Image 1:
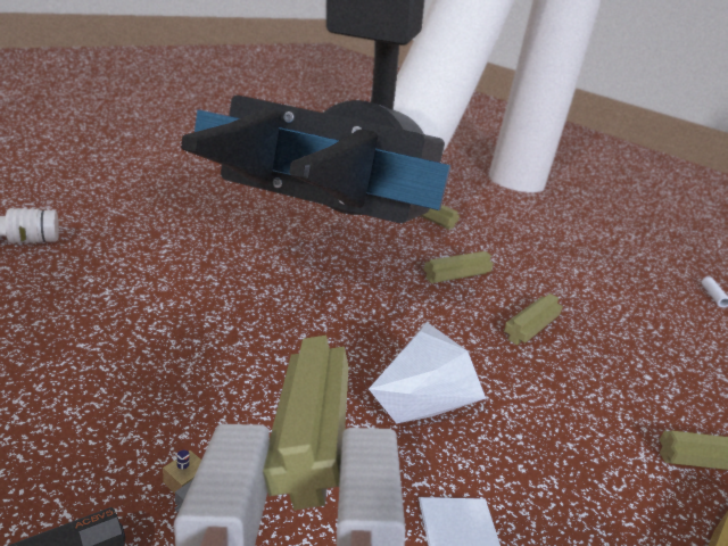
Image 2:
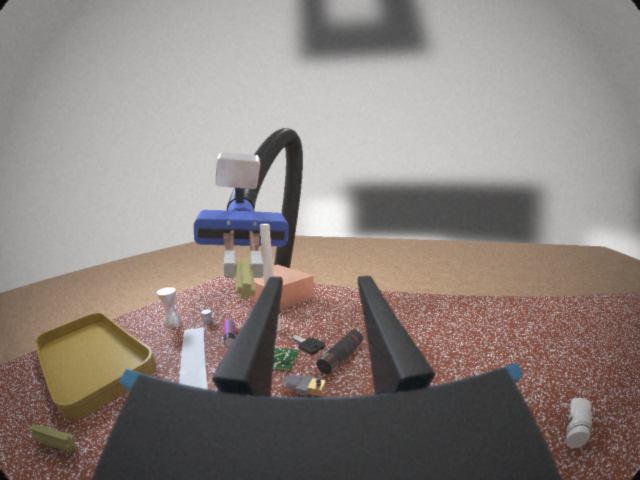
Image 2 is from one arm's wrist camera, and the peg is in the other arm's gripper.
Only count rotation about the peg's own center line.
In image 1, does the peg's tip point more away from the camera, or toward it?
away
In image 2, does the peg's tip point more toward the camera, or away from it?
toward
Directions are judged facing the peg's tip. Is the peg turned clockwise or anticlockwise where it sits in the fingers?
clockwise
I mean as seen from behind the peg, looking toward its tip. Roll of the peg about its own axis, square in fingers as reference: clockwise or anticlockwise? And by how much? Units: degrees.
12° anticlockwise
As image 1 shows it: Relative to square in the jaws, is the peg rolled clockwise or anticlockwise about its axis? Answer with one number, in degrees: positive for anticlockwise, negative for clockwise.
12
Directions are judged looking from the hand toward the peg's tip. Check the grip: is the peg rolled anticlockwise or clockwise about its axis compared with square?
anticlockwise
